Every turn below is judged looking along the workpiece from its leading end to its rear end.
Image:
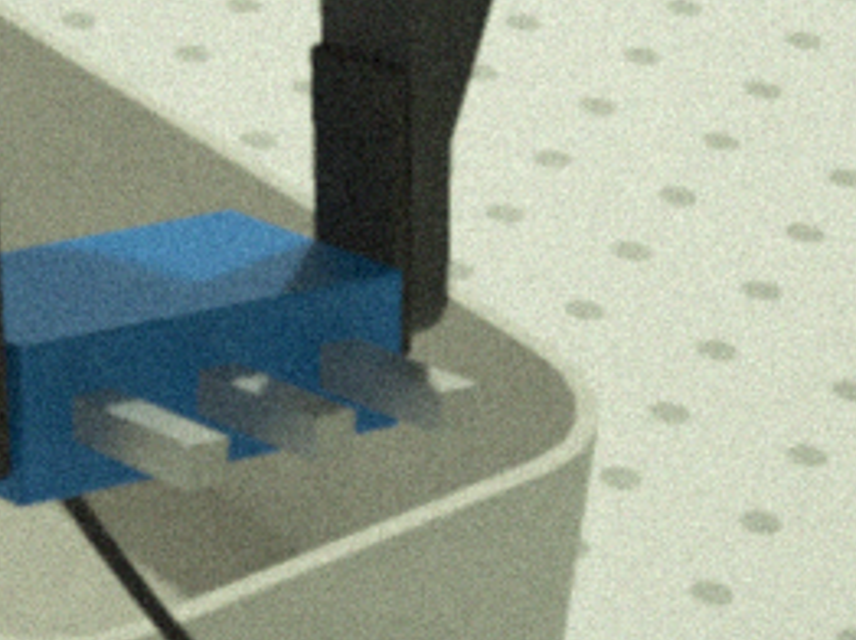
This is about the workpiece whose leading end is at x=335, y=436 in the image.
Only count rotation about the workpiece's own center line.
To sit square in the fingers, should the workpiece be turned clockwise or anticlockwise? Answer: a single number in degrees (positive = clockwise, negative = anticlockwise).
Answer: -5
